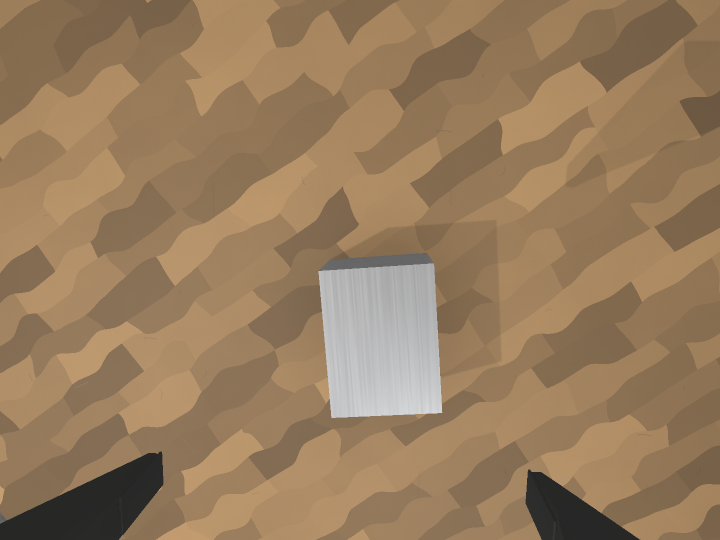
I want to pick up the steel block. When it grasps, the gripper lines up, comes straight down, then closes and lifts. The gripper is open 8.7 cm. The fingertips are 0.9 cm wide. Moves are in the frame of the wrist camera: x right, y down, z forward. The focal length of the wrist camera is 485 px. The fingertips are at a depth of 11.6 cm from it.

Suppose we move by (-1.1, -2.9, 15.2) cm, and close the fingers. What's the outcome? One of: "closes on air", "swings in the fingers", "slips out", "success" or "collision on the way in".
collision on the way in
